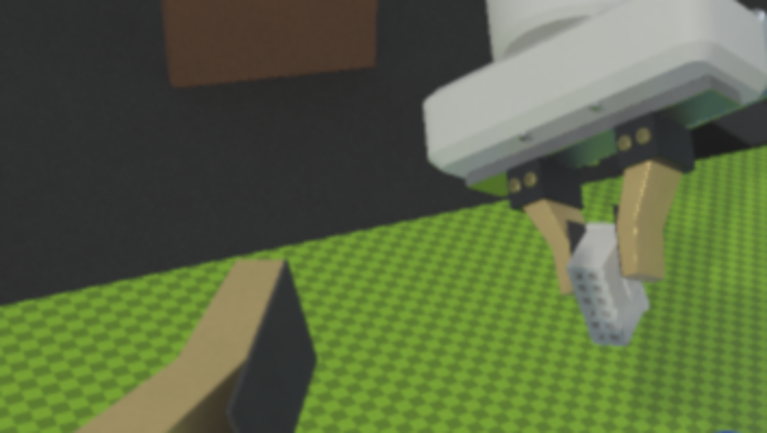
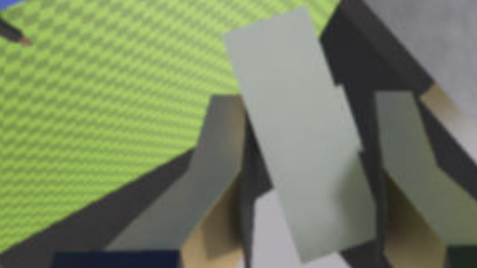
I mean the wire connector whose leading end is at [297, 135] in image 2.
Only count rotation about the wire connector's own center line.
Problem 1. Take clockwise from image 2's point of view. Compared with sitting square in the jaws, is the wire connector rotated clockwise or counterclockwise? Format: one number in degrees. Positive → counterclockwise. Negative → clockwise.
18
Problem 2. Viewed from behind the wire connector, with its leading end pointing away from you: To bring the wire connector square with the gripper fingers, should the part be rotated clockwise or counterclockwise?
Clockwise
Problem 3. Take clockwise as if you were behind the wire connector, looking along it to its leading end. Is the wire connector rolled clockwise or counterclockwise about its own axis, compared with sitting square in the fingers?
Counterclockwise
